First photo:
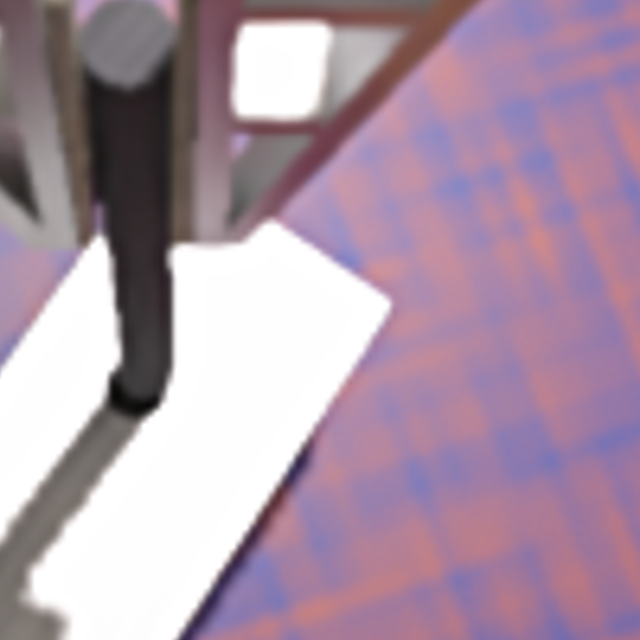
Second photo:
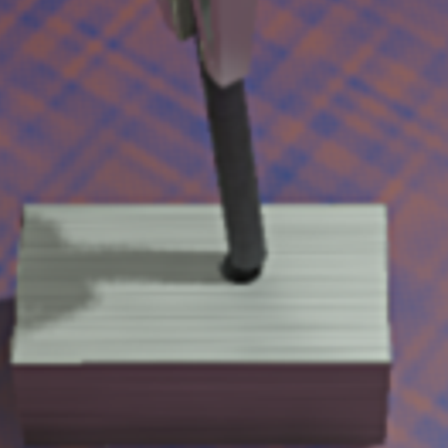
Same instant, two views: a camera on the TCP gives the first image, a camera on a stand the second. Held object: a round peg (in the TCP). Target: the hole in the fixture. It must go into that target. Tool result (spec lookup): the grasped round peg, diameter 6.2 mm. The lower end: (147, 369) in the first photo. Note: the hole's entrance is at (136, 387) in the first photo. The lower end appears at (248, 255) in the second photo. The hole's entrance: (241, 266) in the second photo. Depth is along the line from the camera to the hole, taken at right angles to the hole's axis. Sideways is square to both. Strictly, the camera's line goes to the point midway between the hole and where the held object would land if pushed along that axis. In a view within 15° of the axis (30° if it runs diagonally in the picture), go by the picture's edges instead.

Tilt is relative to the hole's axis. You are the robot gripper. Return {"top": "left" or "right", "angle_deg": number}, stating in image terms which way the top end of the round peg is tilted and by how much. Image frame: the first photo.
{"top": "left", "angle_deg": 9}
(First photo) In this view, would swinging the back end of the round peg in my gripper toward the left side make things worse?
Yes
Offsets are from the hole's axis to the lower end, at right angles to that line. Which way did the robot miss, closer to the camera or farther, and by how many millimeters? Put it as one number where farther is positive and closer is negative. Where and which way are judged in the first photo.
+1 mm
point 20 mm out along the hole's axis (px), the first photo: (169, 329)
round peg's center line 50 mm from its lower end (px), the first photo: (136, 185)
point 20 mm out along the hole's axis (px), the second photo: (240, 196)
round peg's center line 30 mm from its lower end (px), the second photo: (229, 124)
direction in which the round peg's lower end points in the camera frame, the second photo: [0.08, 0.71, 0.70]
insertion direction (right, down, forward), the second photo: [-0.01, 0.60, 0.80]
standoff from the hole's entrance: 0.3 cm
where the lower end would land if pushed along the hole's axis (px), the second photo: (248, 266)
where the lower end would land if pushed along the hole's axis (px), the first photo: (142, 378)
